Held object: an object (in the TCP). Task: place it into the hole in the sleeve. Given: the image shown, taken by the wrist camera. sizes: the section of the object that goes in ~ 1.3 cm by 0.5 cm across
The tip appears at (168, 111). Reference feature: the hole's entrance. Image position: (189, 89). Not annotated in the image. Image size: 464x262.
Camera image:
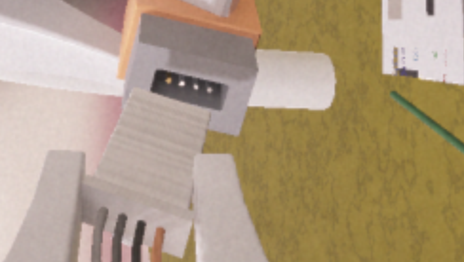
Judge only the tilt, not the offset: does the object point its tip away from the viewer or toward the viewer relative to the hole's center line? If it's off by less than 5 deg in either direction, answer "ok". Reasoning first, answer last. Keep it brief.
If it were straight, the object would be seen about 33° from end-on
It's seen about 31° from end-on
Its rear end leans 33 - 31 = 2° toward the viewer, so its tip points away from the viewer
So: ok
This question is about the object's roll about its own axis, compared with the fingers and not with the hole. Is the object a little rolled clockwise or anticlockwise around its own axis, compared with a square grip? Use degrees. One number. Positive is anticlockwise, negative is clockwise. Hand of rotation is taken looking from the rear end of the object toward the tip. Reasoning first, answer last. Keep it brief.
Across its tip, its midline runs from (130, 98) to (208, 124)
Square in the fingers, that would run from (129, 106) to (209, 117)
So it's rolled about 12° clockwise
So: -12
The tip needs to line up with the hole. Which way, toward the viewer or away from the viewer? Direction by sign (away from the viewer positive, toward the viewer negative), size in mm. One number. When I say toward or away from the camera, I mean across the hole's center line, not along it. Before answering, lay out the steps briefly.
Tip at (168, 111), hole at (189, 89)
Gap along the axis ≈ 12.9 mm
Pushed straight in, it lands at (169, 70)
Its miss has a component of 19.7 px toward the viewer
Scale that way ≈ 5.09 px/mm
Offset = 19.7 / 5.09 = 3.9 mm
So: 3.9
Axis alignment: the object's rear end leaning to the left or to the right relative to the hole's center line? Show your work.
Tip at (168, 111)
20 mm back along its center line: (143, 188)
If it were straight, that would be at (167, 196)
The difference has a component of 24.7 px to the left
At about 7.45 px/mm, that's 24.7 / 7.45 = 3.3 mm
Its rear end leans asin(3.3 / 20) = 9° that way, so its tip points to the right
So: left
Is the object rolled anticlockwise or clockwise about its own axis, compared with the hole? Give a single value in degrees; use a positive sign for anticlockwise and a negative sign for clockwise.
0
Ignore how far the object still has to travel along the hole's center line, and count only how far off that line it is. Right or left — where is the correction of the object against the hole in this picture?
Right
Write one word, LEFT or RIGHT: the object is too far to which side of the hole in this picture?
LEFT
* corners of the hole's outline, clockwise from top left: (155, 68), (229, 85), (221, 111), (148, 94)
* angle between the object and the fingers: 12 deg
